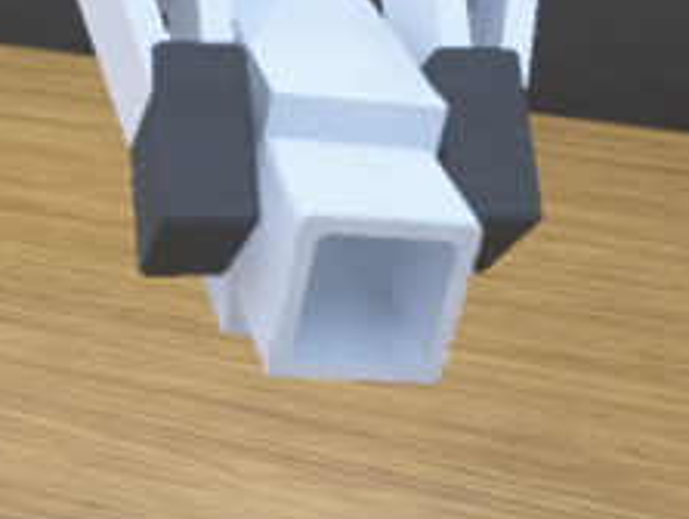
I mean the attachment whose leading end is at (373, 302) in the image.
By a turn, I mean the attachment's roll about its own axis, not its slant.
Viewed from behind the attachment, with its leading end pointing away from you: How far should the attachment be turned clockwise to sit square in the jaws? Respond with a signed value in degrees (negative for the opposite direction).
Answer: 4.6
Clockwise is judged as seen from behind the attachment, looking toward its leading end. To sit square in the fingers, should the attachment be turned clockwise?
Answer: yes
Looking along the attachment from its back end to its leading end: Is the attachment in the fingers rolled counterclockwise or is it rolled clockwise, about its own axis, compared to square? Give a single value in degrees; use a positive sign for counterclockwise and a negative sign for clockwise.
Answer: 4.6
